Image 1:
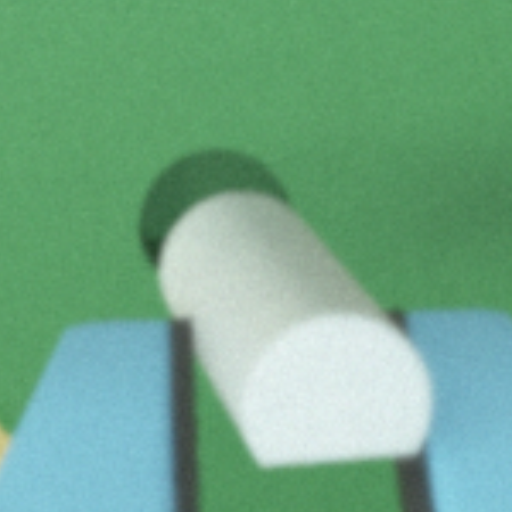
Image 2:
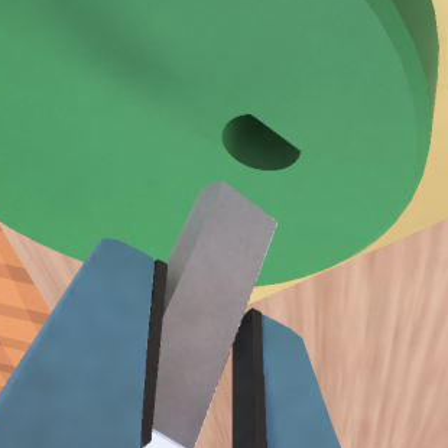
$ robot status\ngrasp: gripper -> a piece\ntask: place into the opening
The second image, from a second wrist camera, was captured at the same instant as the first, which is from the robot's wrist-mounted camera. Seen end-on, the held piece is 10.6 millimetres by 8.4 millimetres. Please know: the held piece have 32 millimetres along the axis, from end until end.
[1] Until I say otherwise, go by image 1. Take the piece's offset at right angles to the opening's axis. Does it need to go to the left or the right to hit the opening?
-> left
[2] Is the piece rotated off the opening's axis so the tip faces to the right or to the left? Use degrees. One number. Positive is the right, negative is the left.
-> -6
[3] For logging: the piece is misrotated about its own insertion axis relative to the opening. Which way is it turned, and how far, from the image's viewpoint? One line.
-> counterclockwise 2 degrees
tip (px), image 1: (238, 268)
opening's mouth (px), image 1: (216, 224)
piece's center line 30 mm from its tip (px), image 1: (332, 399)
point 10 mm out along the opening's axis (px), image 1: (226, 258)
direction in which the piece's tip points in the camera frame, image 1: [-0.13, -0.22, 0.97]
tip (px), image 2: (237, 210)
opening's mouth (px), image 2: (261, 143)
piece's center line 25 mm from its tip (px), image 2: (166, 379)
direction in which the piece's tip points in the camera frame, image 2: [0.32, -0.75, 0.57]
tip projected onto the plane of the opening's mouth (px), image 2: (258, 140)
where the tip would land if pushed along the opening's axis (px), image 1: (226, 227)
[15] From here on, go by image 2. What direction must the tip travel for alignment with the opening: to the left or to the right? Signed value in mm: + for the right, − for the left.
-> 0.5
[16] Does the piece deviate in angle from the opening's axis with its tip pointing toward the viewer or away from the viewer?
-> away
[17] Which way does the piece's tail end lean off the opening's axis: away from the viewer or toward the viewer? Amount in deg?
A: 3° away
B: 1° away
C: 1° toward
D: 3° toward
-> D
